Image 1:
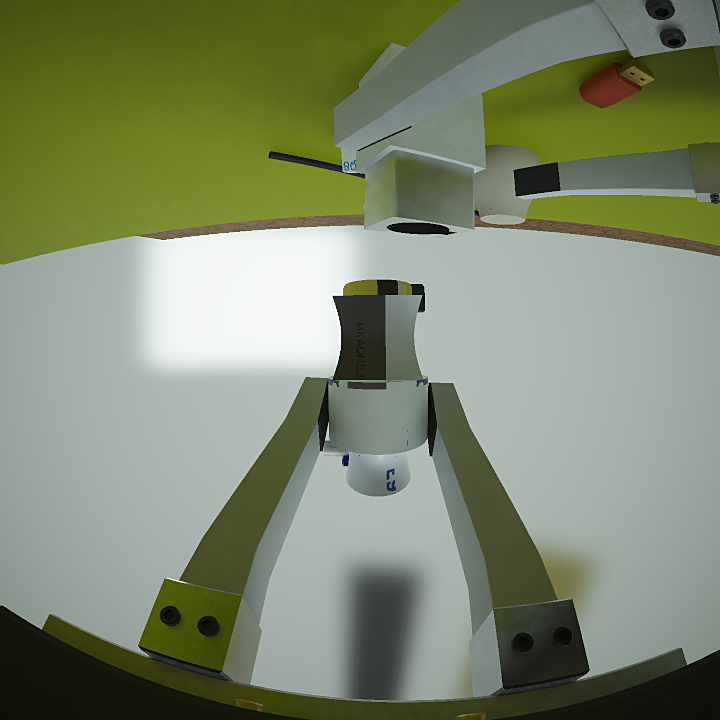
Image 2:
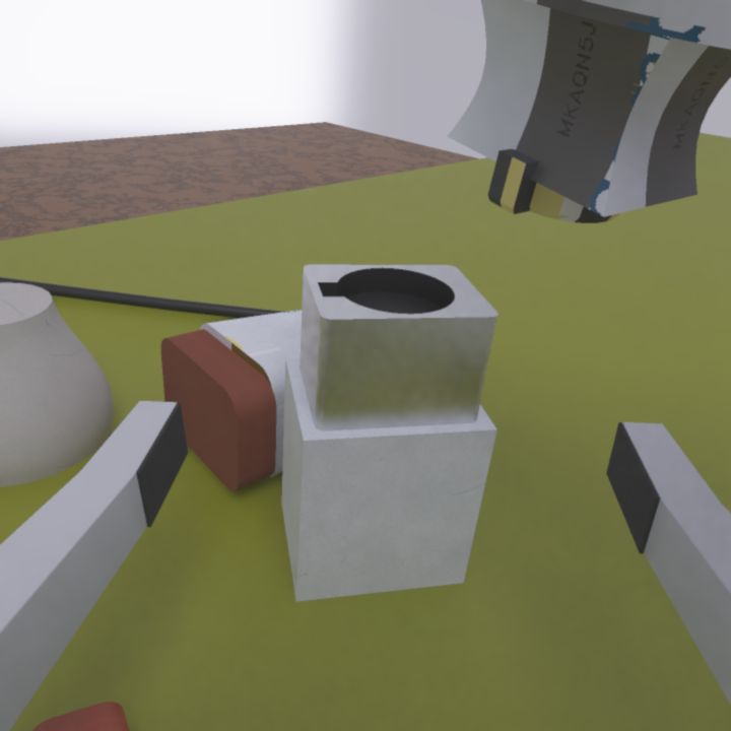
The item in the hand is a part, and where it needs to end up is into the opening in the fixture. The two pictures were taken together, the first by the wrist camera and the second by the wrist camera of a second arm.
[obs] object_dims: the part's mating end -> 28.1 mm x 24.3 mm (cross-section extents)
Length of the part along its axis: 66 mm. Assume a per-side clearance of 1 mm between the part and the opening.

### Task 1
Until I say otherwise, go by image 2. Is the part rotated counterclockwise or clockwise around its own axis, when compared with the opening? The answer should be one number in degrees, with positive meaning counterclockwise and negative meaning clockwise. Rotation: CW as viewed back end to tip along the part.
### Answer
24.3
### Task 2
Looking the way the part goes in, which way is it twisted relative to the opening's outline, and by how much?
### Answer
Counterclockwise, 24.3°
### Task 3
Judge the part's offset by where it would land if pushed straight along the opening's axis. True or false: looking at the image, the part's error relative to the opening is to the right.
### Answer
True
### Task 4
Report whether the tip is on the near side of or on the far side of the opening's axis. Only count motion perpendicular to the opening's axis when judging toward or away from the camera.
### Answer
Near side
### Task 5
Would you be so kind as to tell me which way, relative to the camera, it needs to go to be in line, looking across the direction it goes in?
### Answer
Away from the camera
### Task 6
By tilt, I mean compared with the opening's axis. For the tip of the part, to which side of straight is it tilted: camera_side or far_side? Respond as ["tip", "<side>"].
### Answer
["tip", "far_side"]
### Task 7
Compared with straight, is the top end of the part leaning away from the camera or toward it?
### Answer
Toward
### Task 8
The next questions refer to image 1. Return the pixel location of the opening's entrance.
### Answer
(418, 228)
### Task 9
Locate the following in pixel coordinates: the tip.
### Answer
(377, 285)
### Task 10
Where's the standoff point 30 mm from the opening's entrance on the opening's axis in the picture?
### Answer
(416, 300)
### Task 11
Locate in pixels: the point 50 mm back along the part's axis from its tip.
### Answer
(378, 429)
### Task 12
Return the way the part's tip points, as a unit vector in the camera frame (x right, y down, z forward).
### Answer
[-0.01, -1.00, 0.01]
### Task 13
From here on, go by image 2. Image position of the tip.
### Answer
(557, 196)
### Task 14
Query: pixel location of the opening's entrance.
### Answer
(395, 289)
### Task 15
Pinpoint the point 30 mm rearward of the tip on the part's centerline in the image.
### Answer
(614, 20)
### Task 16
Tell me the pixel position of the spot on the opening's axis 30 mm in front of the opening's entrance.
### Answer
(411, 149)
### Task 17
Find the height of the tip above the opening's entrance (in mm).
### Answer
25.6 mm
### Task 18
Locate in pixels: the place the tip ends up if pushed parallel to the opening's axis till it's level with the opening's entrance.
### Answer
(529, 319)
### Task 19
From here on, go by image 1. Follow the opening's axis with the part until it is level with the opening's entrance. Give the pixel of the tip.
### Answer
(379, 213)
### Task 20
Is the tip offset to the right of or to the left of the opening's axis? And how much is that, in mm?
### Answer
Left, 14.7 mm
